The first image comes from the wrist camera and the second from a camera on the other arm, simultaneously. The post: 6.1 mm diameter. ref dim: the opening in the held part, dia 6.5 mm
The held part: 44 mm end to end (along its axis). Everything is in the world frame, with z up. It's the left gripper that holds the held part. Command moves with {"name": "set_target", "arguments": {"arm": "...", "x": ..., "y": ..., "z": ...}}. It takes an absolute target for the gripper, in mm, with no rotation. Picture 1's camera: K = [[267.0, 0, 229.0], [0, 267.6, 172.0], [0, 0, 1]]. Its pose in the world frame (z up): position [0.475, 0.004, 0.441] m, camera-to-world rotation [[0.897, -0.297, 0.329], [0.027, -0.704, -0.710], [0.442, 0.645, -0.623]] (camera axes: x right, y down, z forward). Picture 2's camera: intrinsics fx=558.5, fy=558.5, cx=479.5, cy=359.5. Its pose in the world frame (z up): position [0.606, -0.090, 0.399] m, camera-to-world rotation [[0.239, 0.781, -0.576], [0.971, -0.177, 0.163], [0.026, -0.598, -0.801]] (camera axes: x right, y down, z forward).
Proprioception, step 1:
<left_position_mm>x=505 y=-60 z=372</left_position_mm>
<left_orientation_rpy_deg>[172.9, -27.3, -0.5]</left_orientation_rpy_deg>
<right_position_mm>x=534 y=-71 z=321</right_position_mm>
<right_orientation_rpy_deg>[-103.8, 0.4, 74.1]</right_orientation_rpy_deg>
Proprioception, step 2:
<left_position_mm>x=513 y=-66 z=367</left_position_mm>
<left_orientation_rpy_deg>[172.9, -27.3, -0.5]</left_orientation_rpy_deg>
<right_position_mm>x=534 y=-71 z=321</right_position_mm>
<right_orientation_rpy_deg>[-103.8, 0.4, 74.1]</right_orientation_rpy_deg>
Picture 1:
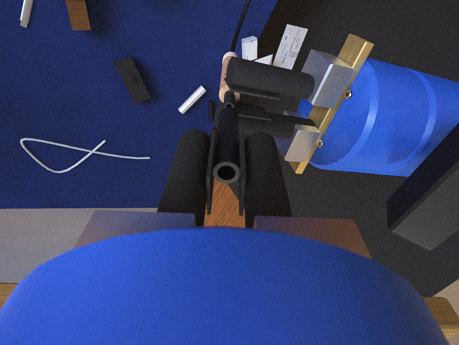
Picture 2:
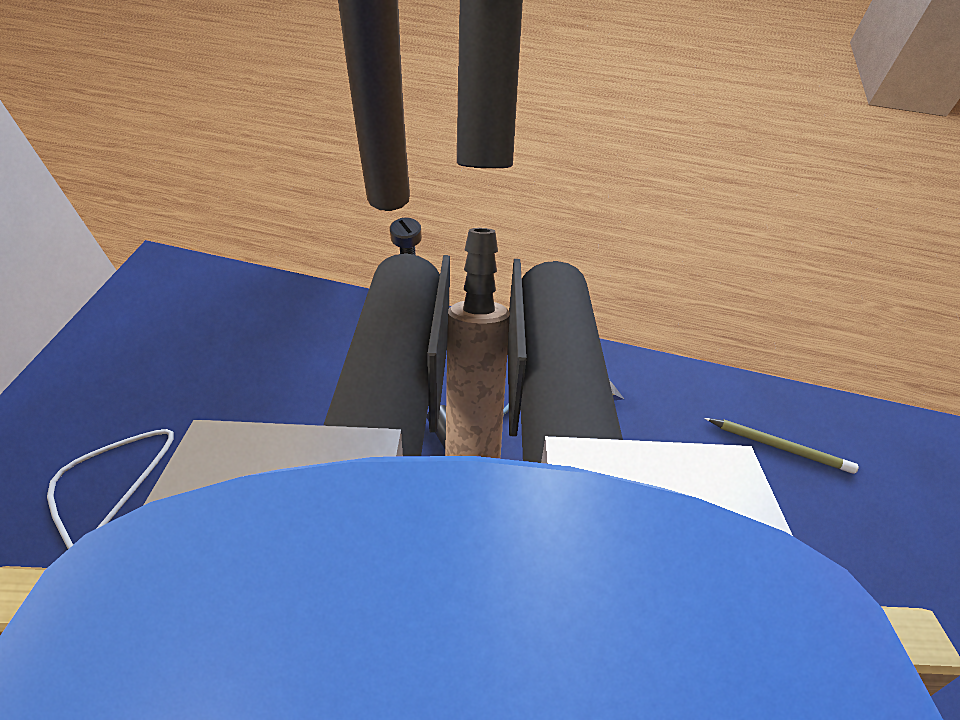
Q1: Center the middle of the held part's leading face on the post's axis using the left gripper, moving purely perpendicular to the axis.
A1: {"name": "set_target", "arguments": {"arm": "left", "x": 513, "y": -66, "z": 367}}
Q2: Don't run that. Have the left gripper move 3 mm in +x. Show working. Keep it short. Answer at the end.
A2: Now at x=513 y=-66 z=367
Move by x=3 y=0 z=0
x: 513 + 3 = 516
y: -66 + 0 = -66
z: 367 + 0 = 367
So: {"name": "set_target", "arguments": {"arm": "left", "x": 516, "y": -66, "z": 367}}
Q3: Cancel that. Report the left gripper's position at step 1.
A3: x=505 y=-60 z=372
